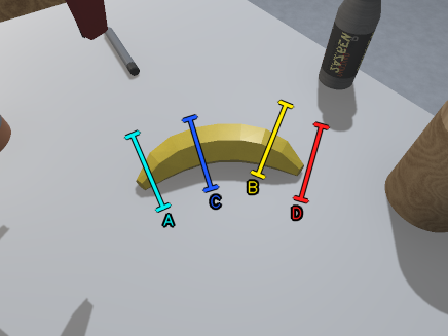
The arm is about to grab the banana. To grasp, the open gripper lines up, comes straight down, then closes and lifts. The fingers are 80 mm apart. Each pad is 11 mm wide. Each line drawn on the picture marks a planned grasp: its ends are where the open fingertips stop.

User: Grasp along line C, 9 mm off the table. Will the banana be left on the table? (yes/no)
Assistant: no
